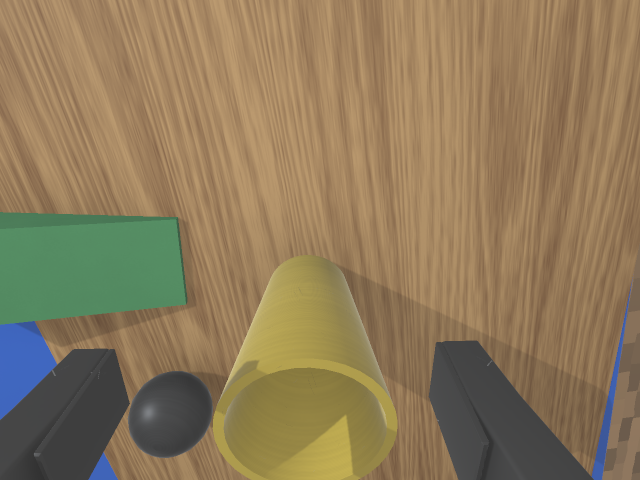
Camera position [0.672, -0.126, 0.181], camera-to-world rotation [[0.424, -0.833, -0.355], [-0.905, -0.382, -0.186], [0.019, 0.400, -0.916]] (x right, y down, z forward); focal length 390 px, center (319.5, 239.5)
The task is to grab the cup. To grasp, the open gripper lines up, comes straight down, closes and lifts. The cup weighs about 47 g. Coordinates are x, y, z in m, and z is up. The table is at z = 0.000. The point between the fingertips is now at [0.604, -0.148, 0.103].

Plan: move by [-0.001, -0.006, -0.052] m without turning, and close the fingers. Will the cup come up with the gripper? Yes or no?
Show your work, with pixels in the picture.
Open fingertips: [199, 284] and [406, 280]
Their height above the table: 0.051 m
Way in: clear.
The fingers overlap it by 0.038 m from their tips.
They meet a corner or a slope.
That's too steep for friction to hold.
Answer: No
